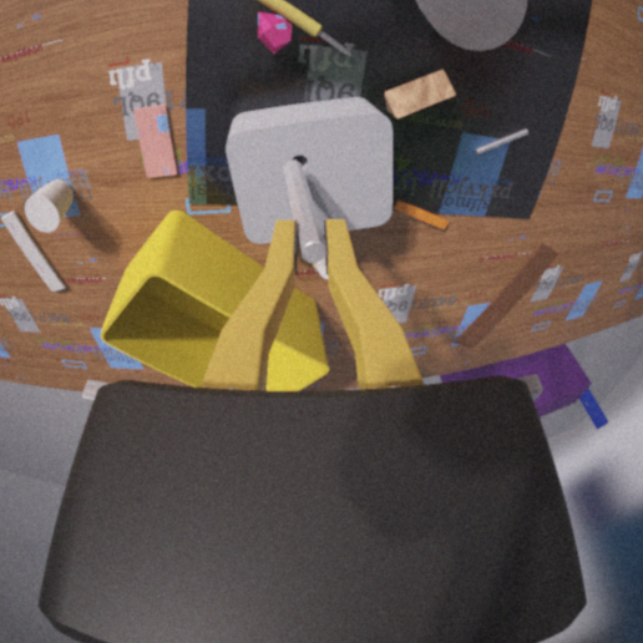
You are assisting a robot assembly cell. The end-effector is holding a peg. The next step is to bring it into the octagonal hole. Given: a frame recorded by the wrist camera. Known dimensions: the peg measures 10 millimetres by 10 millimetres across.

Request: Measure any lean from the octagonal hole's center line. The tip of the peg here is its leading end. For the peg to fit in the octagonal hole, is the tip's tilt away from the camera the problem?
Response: No
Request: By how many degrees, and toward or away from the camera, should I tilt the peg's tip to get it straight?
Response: 2 degrees, away from the camera.
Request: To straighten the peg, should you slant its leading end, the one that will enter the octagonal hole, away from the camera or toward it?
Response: away
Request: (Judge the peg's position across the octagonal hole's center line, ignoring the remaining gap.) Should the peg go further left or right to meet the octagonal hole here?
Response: right
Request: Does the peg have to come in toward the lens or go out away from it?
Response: out
